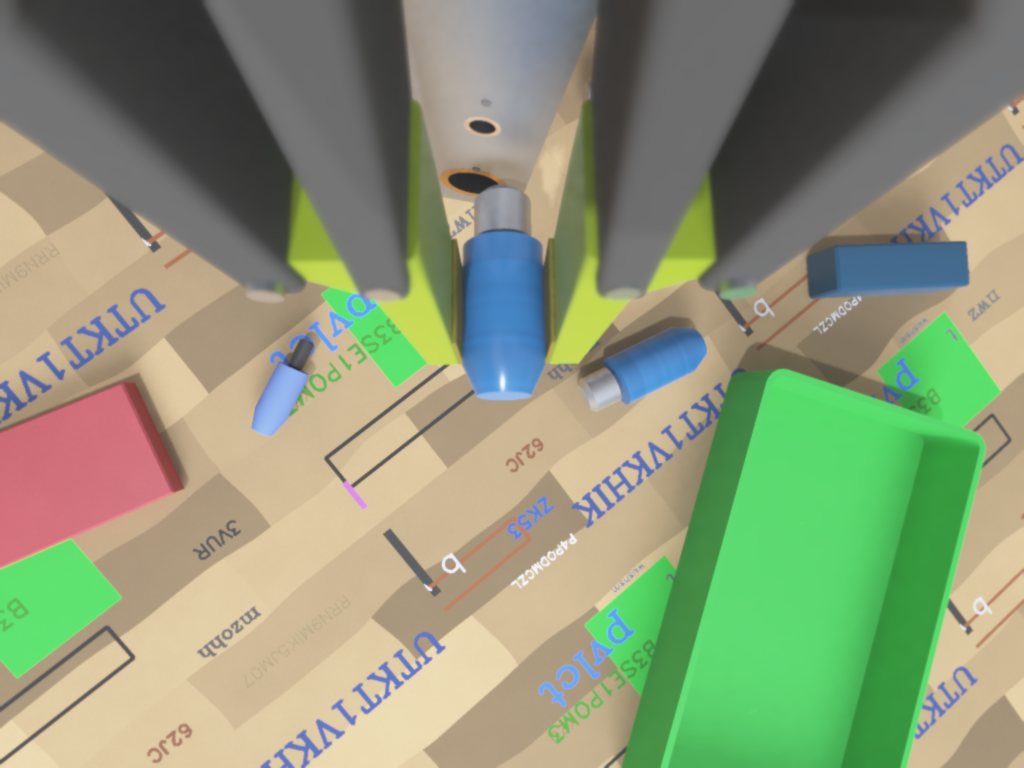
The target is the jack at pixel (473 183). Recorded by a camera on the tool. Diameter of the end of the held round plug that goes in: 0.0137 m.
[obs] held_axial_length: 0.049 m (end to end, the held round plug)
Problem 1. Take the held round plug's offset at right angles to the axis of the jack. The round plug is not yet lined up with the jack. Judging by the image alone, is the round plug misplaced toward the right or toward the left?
Toward the right
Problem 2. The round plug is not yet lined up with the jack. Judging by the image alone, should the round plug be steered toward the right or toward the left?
Toward the left
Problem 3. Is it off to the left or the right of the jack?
right
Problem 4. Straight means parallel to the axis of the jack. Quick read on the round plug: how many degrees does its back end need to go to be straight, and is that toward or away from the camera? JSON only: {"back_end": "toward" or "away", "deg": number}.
{"back_end": "away", "deg": 9}
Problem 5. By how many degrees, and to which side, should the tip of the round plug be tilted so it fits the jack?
7° to the right
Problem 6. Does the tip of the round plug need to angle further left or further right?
Further right
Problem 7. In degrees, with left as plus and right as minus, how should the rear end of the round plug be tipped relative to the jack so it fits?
+7°
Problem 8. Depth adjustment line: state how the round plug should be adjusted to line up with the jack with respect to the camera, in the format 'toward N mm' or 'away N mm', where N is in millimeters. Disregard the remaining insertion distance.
away 15.2 mm
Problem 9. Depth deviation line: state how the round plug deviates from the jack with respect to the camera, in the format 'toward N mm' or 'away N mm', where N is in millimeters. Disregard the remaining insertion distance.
toward 15.2 mm
